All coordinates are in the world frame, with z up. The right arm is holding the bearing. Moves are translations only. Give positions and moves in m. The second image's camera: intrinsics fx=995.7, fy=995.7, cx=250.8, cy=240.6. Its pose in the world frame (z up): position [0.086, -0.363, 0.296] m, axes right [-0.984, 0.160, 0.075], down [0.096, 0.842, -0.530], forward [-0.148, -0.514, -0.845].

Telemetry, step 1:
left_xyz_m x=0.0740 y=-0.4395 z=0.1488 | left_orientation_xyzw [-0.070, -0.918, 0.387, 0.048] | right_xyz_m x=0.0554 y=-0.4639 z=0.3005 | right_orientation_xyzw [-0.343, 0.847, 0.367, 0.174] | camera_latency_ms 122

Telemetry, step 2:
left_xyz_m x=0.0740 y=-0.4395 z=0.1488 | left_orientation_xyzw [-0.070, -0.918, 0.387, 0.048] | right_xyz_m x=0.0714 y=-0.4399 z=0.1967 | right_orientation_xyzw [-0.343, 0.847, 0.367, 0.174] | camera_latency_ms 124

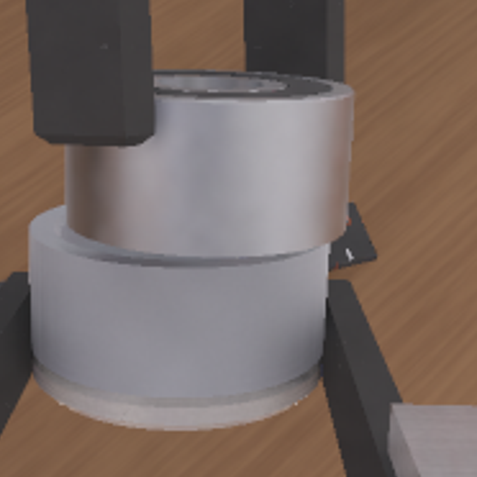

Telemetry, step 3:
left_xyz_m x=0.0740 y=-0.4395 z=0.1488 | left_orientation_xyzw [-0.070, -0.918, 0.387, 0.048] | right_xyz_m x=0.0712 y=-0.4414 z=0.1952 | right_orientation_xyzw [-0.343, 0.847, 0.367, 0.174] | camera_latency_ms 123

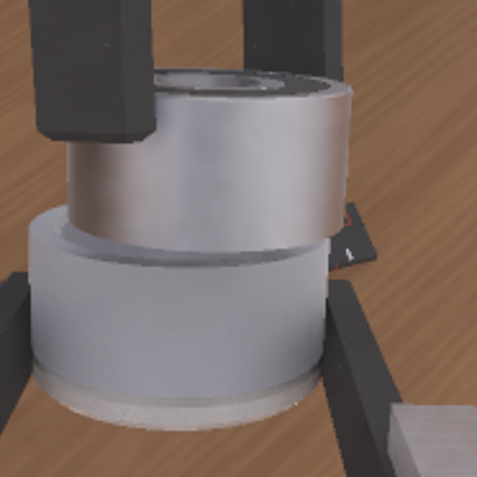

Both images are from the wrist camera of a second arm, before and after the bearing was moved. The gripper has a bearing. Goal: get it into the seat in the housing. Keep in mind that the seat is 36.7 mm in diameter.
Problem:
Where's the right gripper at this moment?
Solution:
x=0.0712 y=-0.4414 z=0.1952
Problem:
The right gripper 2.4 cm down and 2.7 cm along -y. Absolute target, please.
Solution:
x=0.0712 y=-0.4684 z=0.1712
